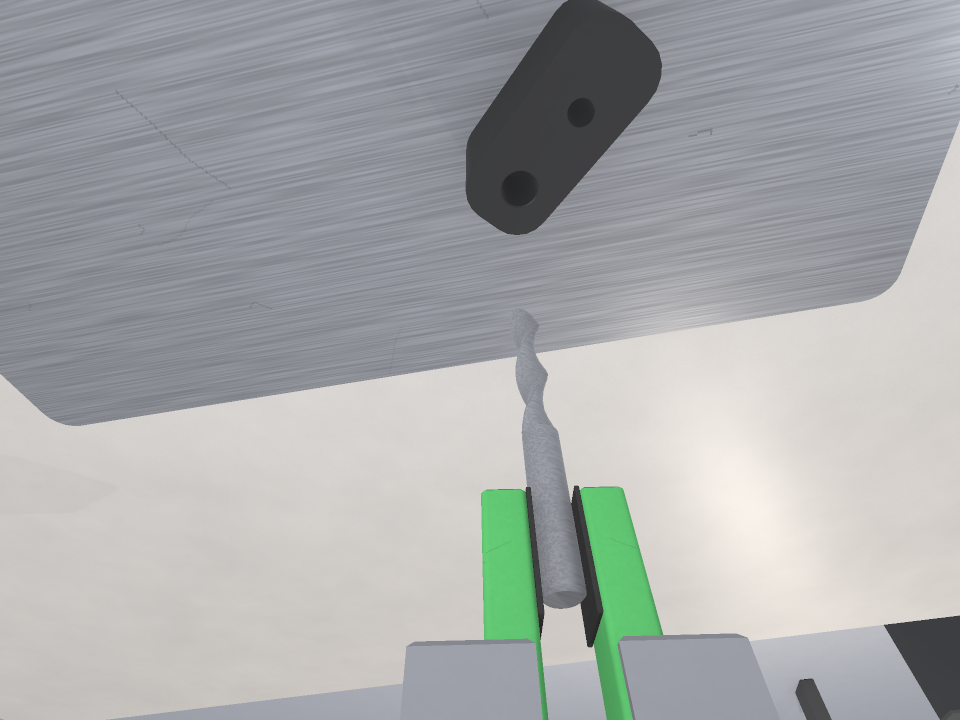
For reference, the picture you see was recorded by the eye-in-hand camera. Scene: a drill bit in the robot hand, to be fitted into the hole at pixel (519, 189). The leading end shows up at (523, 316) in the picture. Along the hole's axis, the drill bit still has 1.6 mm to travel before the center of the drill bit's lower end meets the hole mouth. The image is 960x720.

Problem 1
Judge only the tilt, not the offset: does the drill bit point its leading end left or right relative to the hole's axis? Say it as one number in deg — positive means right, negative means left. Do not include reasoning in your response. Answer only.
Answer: 0
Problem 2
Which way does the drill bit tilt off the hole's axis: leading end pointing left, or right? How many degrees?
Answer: 0°
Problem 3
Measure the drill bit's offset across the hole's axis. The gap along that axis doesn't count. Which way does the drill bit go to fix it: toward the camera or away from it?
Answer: Toward the camera, 36.2 mm.
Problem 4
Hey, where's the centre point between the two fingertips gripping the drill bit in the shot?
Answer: (549, 506)
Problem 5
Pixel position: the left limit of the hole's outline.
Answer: (501, 192)
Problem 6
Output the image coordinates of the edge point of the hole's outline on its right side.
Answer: (537, 186)
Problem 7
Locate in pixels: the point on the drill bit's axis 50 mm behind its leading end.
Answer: (542, 454)
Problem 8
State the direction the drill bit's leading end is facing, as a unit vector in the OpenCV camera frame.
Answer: [-0.02, -0.64, 0.76]
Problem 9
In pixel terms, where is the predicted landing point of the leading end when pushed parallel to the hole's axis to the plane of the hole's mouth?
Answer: (522, 312)
